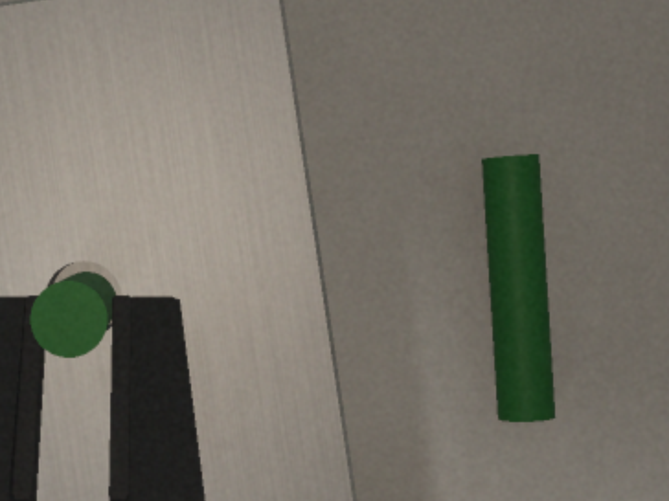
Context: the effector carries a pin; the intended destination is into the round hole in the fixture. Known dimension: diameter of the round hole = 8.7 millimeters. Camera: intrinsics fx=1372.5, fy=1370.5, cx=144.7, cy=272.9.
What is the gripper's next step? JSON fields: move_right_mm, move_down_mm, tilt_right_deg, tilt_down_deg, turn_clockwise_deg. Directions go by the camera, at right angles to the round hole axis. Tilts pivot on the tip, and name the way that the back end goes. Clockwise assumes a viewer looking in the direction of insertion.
{"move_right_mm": -0.5, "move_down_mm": -0.1, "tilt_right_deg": 0, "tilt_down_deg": 0, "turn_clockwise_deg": 0}
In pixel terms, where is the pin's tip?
(86, 302)
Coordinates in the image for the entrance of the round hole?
(83, 299)
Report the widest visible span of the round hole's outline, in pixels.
78 px
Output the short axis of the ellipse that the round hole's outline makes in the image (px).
77 px
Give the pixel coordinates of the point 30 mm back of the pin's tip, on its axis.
(69, 318)
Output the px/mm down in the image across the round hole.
9.0
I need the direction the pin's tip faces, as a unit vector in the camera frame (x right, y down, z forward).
[0.01, -0.03, 1.00]
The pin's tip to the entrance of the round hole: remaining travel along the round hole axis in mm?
Unclear when looking along the axis: roughly 0 to 10 mm. A look from the side would settle it.
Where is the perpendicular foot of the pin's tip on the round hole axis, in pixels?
(81, 301)
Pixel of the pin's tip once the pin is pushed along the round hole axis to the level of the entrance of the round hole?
(88, 300)
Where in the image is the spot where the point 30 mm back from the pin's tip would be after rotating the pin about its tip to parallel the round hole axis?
(71, 317)
